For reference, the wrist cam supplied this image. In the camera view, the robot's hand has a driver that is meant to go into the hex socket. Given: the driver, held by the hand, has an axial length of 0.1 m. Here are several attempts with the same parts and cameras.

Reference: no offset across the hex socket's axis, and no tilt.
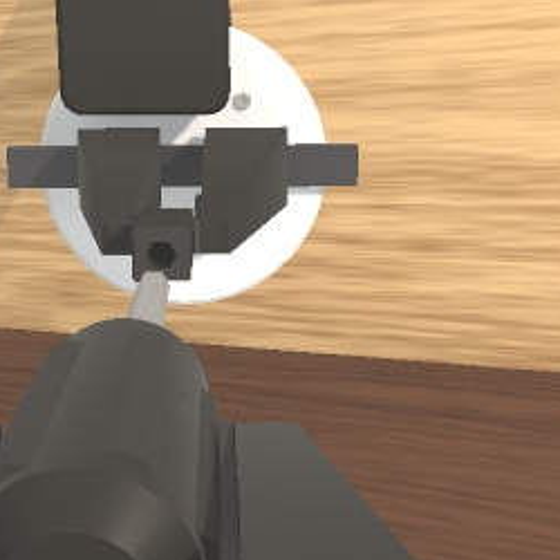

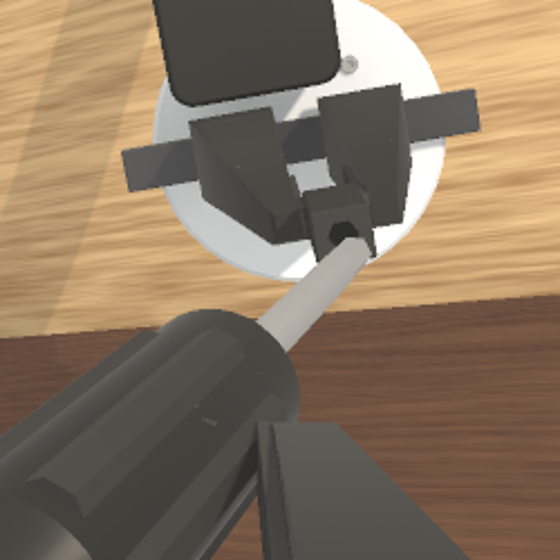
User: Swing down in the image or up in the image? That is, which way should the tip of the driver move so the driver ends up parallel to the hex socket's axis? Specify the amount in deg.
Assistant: 3° down
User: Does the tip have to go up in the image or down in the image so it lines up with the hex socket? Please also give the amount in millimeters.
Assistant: 2.0 mm down
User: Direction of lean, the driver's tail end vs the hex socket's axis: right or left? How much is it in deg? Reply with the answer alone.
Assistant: 19° left
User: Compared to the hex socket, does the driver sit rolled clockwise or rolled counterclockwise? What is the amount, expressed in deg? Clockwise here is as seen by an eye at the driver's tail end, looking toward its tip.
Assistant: 10° clockwise
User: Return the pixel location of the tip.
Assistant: x=355, y=252
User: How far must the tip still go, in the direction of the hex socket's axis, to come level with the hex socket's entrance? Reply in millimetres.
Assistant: Can't tell exactly from nearly end-on: roughly 16 to 36 mm. A look from the side would help.

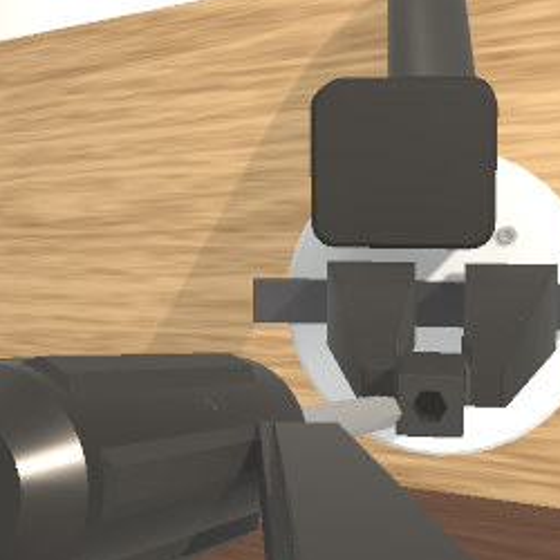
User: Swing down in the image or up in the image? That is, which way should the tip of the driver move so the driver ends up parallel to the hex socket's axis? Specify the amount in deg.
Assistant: 7° up
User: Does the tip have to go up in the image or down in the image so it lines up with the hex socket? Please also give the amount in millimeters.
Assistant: 0.1 mm down
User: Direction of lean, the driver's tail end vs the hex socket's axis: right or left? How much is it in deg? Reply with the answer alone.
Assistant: 13° left
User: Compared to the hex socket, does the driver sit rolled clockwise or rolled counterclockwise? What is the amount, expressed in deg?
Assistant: 3° clockwise
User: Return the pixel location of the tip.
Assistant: x=385, y=411
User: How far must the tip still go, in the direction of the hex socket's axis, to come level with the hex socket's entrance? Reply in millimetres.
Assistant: Can't tell exactly from nearly end-on: roughly 0 to 18 mm. A look from the side would help.

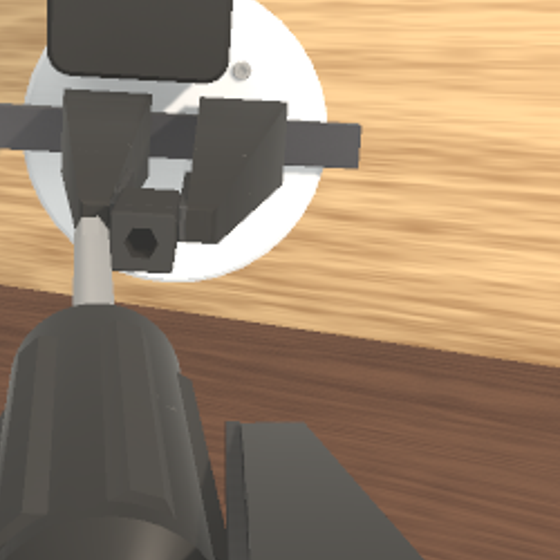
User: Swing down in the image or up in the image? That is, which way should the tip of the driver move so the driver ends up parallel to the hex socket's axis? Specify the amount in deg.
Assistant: 5° down
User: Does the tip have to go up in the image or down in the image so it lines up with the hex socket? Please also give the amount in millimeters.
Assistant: 3.1 mm down
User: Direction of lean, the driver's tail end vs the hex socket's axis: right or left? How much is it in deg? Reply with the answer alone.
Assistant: 6° right
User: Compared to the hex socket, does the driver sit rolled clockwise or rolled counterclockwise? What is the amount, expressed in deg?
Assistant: 6° counterclockwise
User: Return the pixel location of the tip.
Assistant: x=91, y=230
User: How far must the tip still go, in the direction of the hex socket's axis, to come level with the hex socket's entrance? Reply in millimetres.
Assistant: Can't tell exactly from nearly end-on: roughly 0 to 19 mm. A look from the side would help.

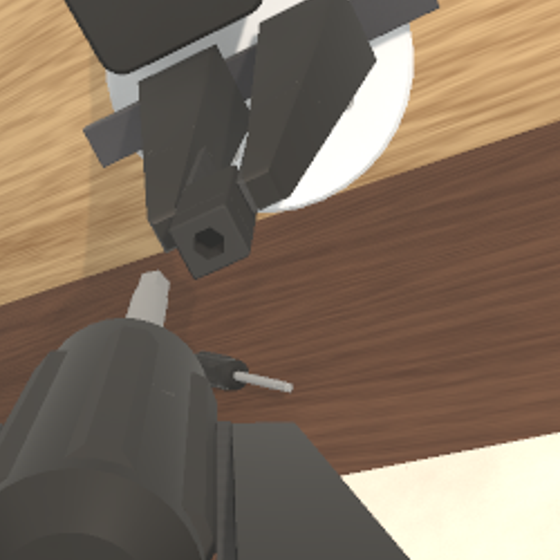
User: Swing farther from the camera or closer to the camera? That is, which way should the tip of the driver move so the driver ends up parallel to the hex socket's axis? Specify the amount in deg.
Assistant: 10° closer
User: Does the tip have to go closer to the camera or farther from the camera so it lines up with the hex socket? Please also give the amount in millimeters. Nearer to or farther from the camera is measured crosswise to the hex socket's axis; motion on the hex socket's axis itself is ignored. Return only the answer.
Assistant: 5.7 mm closer
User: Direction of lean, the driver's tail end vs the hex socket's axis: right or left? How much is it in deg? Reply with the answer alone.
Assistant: 2° right
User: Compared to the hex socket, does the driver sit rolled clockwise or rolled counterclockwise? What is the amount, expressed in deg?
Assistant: 14° clockwise
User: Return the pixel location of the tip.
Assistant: x=153, y=285
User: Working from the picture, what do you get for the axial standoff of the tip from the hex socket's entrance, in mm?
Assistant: 8.8

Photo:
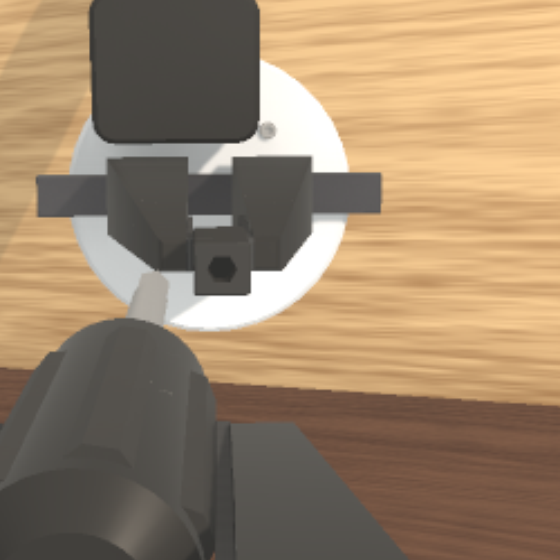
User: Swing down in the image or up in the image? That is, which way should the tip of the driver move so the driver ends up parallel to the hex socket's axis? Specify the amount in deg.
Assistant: 2° down
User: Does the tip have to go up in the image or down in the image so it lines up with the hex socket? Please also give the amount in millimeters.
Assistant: 2.1 mm down
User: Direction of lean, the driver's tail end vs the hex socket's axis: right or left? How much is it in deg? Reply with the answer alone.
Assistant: 1° left
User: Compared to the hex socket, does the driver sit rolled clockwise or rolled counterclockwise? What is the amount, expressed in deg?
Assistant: 13° counterclockwise
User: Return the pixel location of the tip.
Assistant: x=153, y=285
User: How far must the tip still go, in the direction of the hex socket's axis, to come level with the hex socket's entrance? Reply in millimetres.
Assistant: Can't tell exactly from nearly end-on: roughly 22 to 43 mm. A look from the side would help.

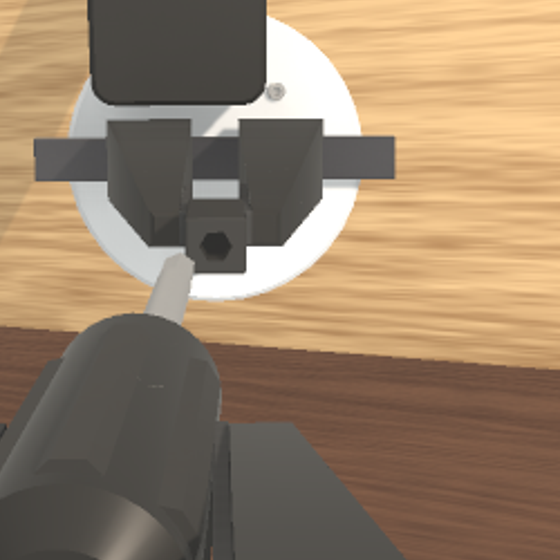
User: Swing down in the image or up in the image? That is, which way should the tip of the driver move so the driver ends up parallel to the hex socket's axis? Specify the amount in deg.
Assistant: 2° down
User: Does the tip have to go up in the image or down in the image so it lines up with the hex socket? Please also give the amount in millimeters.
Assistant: 0.5 mm up
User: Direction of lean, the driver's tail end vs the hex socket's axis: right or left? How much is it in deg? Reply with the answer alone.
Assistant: 3° left
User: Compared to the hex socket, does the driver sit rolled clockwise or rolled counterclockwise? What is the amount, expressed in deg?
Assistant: 23° counterclockwise
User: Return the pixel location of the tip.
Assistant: x=179, y=268
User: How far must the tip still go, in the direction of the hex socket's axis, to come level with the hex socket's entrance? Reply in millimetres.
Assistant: Can't tell exactly from nearly end-on: roughly 9 to 28 mm. A look from the side would help.

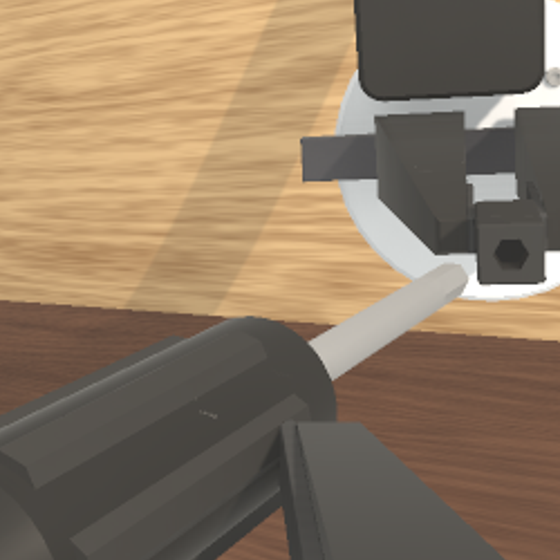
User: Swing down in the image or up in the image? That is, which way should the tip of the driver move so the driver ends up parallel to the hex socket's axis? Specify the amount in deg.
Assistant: 2° down
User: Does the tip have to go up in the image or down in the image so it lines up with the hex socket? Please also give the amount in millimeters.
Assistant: 1.2 mm up
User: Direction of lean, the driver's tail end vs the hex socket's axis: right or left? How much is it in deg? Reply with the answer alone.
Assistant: 19° left
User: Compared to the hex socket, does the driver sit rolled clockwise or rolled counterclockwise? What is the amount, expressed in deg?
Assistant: 1° counterclockwise
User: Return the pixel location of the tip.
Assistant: x=453, y=278
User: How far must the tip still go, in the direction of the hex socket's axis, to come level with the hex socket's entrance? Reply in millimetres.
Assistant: Can't tell exactly from nearly end-on: roughly 6 to 25 mm. A look from the side would help.
